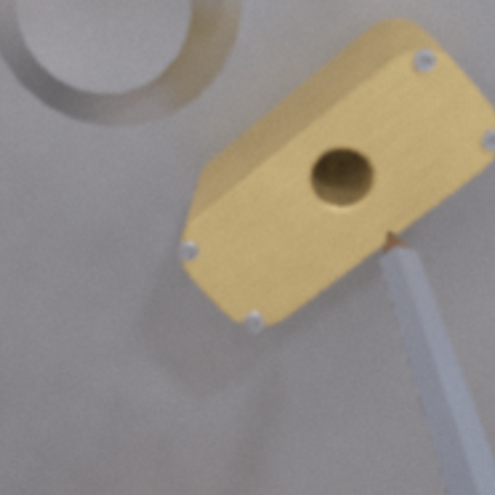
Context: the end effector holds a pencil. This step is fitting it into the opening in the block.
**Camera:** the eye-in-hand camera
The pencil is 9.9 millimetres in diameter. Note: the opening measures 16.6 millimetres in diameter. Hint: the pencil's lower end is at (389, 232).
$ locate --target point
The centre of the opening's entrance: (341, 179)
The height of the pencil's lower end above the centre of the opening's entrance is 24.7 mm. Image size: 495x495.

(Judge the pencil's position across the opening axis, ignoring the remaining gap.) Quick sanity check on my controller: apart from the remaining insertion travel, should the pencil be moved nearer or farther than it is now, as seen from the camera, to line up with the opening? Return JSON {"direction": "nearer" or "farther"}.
{"direction": "nearer"}
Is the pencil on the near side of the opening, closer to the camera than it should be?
No
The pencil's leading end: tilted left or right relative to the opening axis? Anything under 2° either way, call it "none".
none
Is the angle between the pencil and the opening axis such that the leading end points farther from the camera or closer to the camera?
Closer
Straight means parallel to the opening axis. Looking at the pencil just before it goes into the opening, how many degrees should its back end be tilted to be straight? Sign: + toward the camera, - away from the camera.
+8°
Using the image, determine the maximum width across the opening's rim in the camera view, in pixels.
63 px
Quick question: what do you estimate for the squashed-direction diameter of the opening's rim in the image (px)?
58 px
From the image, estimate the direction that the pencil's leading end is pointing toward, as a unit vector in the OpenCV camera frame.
[0.07, -0.40, 0.91]
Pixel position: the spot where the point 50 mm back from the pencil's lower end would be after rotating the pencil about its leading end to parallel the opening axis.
(416, 324)
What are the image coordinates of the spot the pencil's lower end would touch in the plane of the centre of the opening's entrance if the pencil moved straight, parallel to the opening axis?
(379, 199)
